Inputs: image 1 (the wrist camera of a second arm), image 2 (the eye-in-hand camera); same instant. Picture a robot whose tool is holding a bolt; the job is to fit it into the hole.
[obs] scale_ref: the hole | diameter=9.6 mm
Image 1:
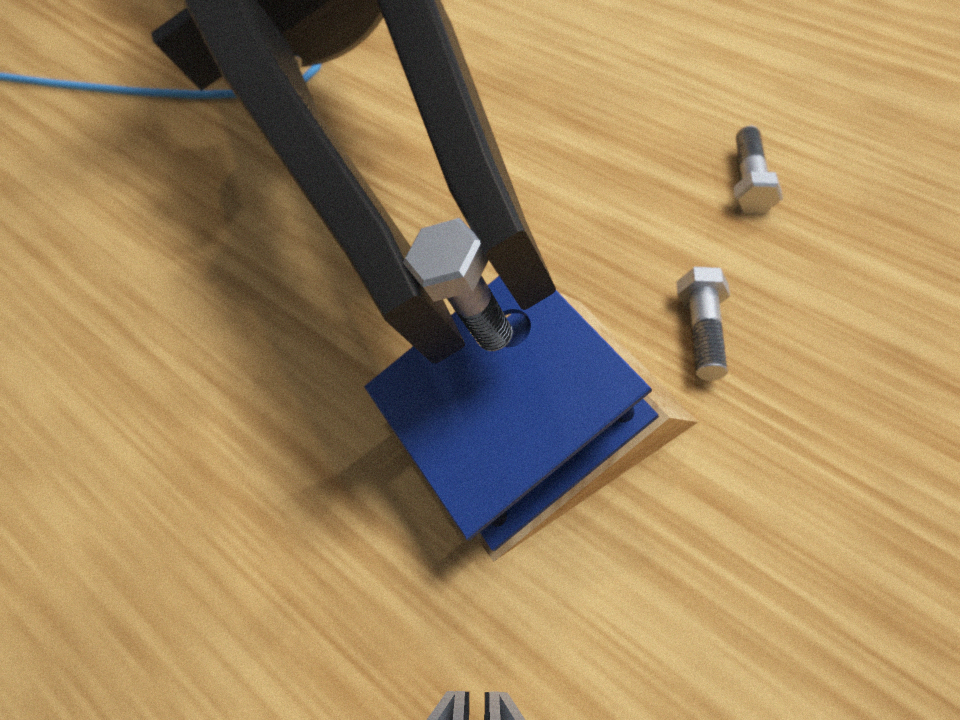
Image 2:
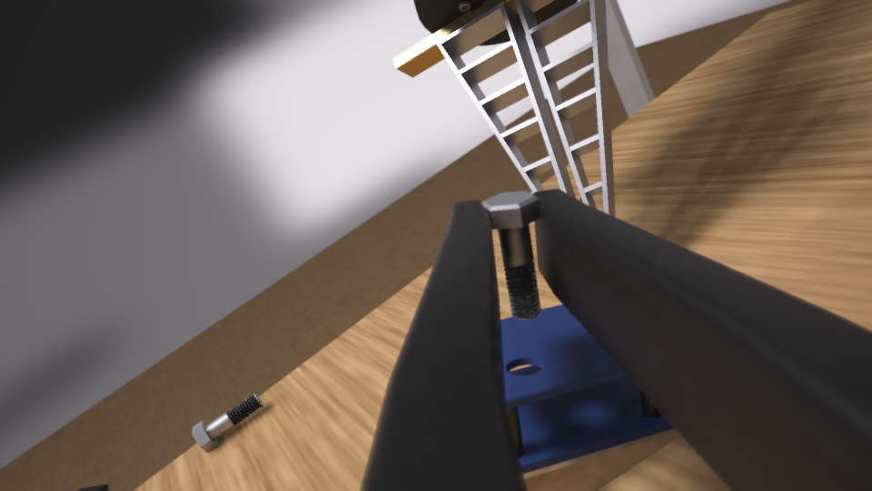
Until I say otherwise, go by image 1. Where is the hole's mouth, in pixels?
[510, 327]
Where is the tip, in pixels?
[495, 335]
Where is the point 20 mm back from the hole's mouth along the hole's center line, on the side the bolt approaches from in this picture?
[483, 286]
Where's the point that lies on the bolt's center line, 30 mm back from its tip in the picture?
[442, 253]
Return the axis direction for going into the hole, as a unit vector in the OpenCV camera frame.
[0.31, 0.37, 0.87]
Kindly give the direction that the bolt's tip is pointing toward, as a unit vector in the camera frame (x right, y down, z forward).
[0.32, 0.43, 0.84]
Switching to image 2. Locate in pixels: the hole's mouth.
[524, 366]
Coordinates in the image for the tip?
[526, 313]
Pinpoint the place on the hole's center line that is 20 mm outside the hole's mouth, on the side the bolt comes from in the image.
[514, 293]
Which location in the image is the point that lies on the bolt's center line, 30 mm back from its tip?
[509, 203]
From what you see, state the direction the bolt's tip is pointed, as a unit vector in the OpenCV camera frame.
[0.18, 0.93, 0.33]
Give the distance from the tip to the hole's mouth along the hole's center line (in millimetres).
11.5 mm
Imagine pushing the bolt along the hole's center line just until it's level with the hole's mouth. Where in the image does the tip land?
[531, 353]
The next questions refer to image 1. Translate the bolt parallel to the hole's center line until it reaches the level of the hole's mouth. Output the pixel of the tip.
[510, 356]
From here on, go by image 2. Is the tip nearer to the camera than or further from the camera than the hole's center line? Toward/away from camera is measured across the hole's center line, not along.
Further
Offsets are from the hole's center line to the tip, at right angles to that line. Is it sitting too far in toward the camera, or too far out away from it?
Too far out away from it
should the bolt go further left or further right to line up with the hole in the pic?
further left
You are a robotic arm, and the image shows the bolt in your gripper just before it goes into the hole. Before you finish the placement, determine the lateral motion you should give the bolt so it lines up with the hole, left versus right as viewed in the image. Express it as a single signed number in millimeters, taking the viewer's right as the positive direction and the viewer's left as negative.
-2.3 mm
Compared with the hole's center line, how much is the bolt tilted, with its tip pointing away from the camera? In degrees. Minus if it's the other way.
4
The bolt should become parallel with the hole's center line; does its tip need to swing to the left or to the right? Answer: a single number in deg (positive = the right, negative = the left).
-1
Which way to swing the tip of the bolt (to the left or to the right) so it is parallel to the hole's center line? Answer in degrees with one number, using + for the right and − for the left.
-1
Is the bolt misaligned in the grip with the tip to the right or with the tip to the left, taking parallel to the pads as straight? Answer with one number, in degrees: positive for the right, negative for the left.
3
